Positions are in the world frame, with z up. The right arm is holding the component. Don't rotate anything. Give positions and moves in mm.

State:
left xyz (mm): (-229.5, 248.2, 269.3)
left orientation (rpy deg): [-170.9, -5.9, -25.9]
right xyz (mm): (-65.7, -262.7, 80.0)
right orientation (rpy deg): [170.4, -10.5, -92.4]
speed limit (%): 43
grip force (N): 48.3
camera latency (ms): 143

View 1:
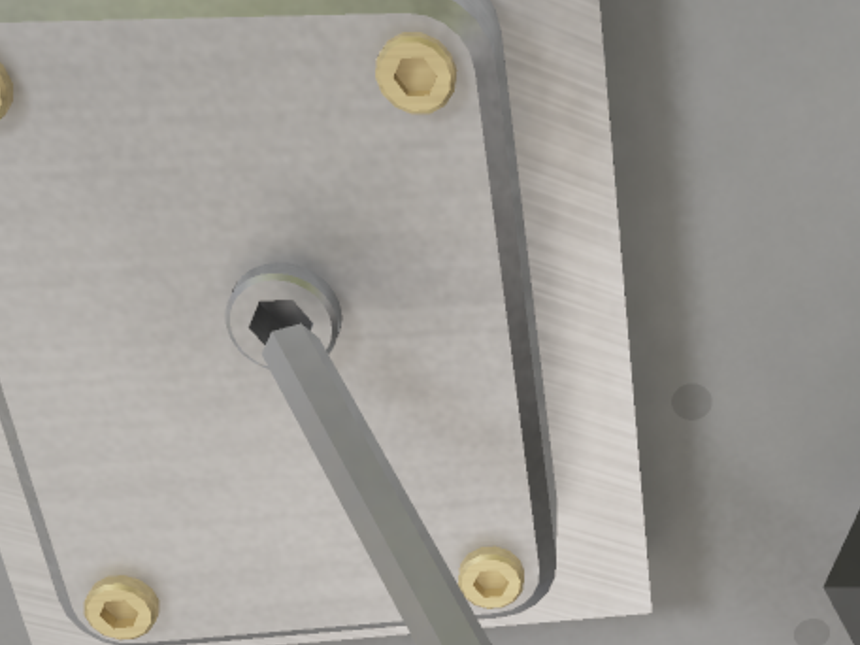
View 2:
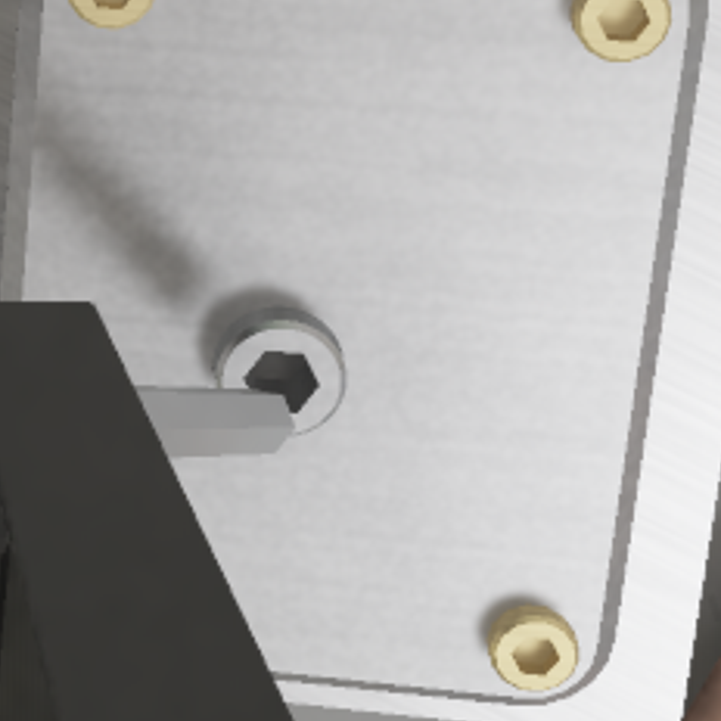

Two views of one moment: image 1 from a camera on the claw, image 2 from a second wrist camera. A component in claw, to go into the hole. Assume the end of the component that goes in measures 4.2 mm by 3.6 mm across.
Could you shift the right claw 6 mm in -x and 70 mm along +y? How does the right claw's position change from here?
(-6.0, 70.0, 0.0)
